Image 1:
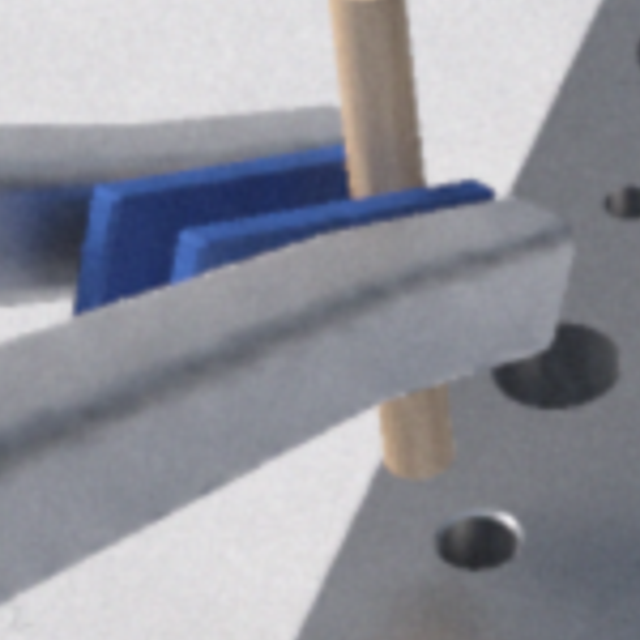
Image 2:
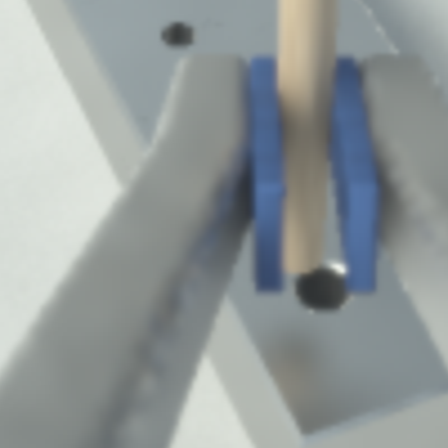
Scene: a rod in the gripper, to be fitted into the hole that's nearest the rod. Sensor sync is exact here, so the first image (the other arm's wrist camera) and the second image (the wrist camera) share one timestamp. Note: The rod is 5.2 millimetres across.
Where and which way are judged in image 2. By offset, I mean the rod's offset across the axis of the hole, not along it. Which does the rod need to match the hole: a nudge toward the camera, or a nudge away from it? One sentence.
It needs a nudge away from the camera.
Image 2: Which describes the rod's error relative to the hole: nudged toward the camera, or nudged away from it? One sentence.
It's nudged toward the camera.
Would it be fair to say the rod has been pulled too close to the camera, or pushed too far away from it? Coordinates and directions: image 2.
pulled
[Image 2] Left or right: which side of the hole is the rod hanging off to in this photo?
left
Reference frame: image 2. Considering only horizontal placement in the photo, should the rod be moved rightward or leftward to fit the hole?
It should be moved rightward.
